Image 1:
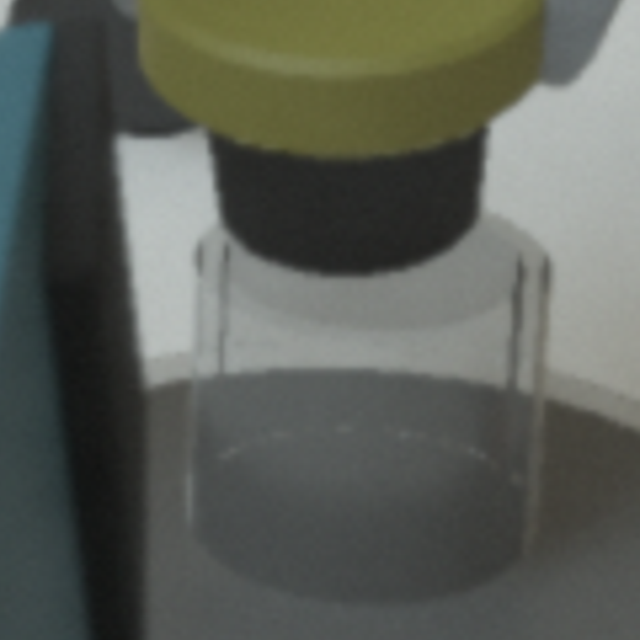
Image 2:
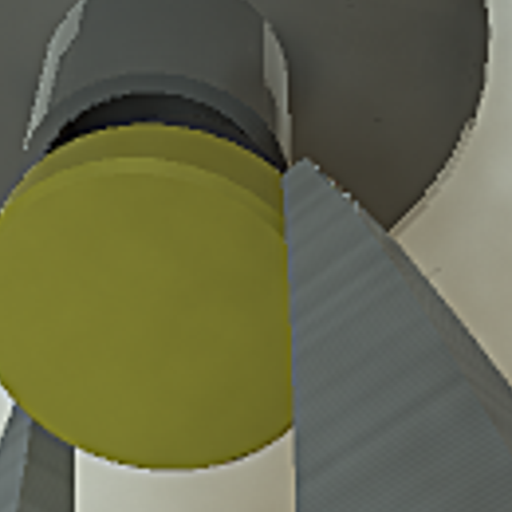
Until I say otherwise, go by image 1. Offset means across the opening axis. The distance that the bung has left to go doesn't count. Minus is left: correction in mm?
2 mm

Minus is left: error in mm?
-2 mm

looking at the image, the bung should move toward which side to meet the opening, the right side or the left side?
the right side

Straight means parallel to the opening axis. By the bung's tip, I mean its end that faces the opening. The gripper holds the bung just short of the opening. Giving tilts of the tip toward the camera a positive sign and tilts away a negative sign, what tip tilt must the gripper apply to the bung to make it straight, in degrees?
+8.9°

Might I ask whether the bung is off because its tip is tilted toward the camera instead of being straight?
No

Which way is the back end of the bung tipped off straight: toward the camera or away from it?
The back end is tipped toward the camera.

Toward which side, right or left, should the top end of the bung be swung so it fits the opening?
right

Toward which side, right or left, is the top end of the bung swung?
left

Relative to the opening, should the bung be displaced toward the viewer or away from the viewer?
Toward the viewer

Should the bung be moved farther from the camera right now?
No

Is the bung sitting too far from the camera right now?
Yes
